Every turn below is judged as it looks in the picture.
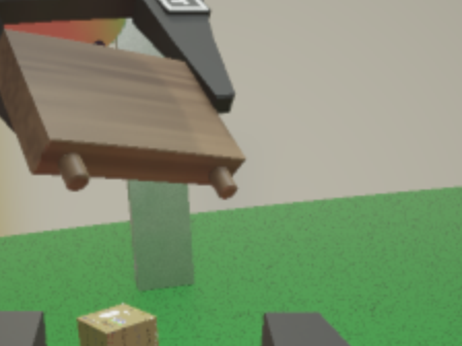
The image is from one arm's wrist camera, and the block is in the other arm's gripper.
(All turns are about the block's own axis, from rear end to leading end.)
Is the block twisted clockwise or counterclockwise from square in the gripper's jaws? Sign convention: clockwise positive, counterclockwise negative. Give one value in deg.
16
